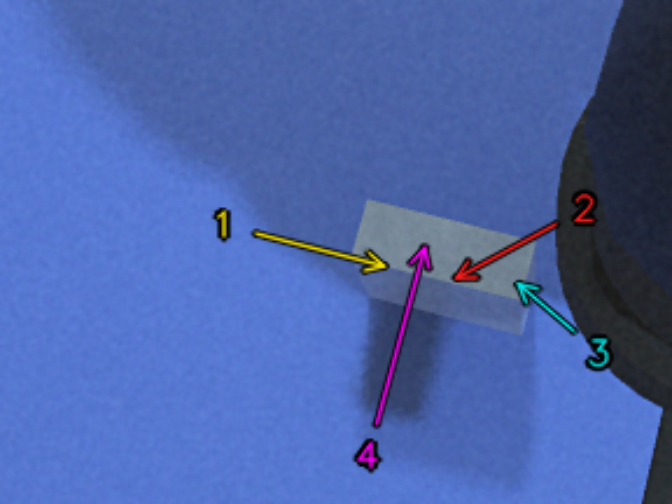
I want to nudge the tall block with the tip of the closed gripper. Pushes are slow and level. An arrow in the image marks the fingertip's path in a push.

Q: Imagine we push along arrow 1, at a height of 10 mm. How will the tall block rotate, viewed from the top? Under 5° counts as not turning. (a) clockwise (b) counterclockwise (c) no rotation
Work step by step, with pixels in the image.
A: The push goes from (255, 233) to (384, 266).
In the image, it goes mostly right.
The center of mass is at (448, 270). Projected to the push's height, it's at (451, 284).
The push's line passes through the center of mass.
Pushing right, through the center of mass, slides it with almost no turn.
Answer: c
